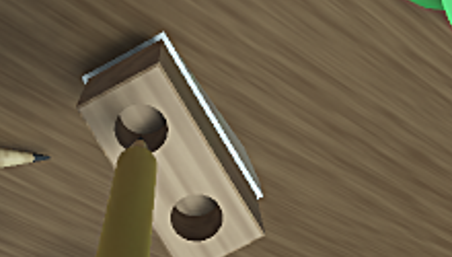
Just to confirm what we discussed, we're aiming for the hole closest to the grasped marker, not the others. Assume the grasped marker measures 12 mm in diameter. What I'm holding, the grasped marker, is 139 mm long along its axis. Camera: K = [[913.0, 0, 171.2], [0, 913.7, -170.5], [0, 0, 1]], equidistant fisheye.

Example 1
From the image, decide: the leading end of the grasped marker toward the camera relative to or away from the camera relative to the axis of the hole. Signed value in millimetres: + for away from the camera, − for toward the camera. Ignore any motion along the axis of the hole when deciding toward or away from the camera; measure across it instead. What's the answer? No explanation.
2.7
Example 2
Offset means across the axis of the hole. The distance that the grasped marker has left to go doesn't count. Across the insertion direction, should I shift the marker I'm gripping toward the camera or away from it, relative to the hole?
I should shift it toward the camera.
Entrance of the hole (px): [141, 129]
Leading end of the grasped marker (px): [140, 138]
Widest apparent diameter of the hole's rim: 54 px
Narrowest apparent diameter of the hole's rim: 50 px
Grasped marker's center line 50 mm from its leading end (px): [132, 193]
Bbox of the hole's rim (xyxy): [114, 104, 167, 154]
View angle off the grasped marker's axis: 18°
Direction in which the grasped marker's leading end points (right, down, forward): [0.01, 0.03, 1.00]
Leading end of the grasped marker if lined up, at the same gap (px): [141, 130]
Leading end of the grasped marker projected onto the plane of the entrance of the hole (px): [141, 137]
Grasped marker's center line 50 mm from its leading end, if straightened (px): [132, 193]
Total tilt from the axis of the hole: 0°
